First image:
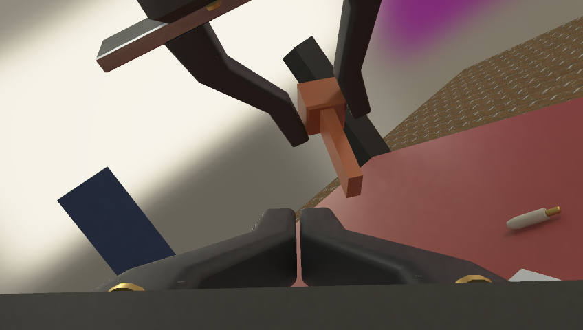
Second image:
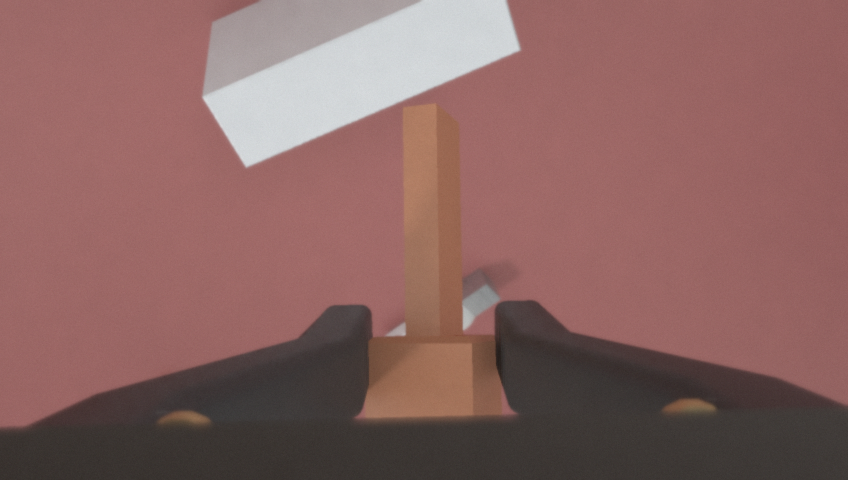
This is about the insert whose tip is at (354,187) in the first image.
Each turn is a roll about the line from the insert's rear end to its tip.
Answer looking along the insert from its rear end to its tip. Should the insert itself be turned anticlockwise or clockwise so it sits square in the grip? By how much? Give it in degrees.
19° clockwise
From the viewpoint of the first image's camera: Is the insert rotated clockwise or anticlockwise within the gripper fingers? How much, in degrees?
19° clockwise
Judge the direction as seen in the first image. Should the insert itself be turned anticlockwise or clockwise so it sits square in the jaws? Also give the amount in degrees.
19° anticlockwise
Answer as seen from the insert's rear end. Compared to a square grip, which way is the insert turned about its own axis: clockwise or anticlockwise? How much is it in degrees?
19° anticlockwise
